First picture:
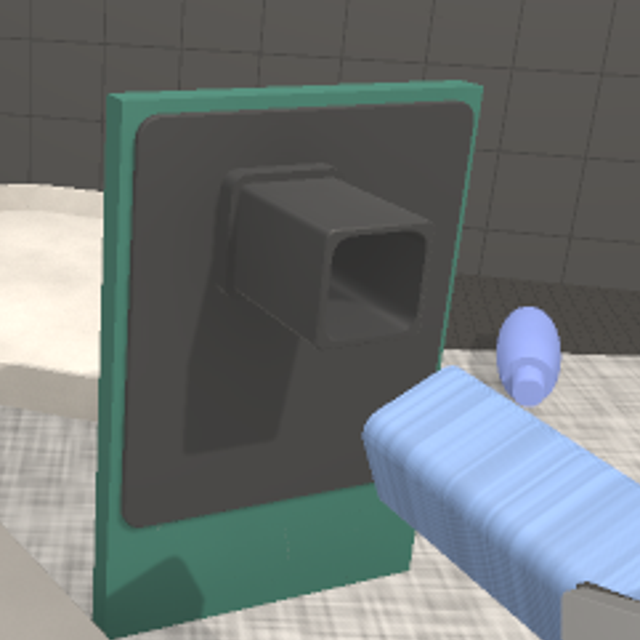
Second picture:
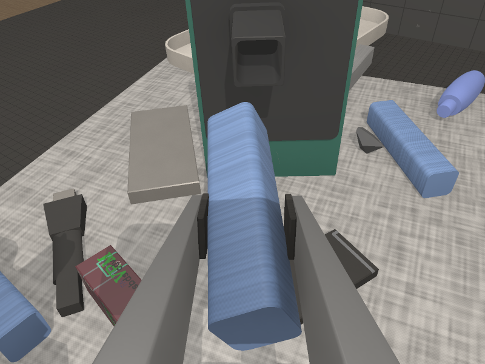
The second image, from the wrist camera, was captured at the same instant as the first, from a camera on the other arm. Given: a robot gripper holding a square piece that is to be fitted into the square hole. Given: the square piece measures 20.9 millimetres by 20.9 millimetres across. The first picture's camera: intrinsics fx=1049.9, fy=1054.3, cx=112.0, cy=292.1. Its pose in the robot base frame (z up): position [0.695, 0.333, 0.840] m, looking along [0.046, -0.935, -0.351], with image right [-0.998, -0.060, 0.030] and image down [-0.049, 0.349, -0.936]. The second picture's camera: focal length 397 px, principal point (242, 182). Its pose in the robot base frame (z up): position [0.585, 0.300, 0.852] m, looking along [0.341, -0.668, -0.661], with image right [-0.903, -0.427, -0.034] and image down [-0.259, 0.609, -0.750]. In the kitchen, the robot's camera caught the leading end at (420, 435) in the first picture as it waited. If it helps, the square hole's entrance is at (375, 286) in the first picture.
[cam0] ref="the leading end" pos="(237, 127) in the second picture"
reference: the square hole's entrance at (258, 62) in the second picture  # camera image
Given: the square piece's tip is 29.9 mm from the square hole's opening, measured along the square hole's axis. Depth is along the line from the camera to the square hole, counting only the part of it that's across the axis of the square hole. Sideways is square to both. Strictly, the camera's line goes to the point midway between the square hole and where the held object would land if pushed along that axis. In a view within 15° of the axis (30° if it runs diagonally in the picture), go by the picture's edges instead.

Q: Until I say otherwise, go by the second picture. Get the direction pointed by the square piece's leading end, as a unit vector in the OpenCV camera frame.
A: [-0.06, -0.71, 0.71]
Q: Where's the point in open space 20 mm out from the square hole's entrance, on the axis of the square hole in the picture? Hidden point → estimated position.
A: (259, 83)
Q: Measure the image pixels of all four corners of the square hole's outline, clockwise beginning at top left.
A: (234, 40), (282, 39), (281, 83), (236, 84)
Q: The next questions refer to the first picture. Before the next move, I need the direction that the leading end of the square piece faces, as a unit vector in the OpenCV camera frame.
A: [-0.43, -0.39, 0.82]
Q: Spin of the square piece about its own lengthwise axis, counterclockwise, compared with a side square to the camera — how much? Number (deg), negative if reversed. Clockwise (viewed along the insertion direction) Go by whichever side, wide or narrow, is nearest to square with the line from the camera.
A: -28
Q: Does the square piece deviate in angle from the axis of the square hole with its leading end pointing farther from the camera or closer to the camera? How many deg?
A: Closer, 5°
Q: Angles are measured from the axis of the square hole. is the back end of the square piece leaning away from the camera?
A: yes
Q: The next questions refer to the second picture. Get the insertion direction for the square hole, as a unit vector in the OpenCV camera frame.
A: [0.01, -0.66, 0.75]
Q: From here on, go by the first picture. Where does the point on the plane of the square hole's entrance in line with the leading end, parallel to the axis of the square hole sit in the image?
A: (324, 364)
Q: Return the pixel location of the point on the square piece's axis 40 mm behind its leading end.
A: (614, 582)
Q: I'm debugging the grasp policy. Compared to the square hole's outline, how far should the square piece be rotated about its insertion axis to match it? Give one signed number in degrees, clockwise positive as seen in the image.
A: 24°
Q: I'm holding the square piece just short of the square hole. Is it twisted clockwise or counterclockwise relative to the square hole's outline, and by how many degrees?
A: Counterclockwise, 24 degrees.
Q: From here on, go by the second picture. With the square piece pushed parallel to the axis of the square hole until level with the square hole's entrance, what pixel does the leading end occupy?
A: (238, 92)
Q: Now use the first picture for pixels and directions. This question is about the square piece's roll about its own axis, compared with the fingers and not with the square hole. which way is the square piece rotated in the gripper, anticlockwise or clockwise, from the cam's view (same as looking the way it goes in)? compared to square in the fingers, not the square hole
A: anticlockwise
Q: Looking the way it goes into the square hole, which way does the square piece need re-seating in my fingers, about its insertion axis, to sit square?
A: Clockwise
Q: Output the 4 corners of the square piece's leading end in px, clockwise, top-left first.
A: (358, 423), (460, 357), (476, 446), (382, 510)
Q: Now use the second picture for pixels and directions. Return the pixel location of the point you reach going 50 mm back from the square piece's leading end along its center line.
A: (245, 217)
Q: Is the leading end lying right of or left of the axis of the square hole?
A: Left
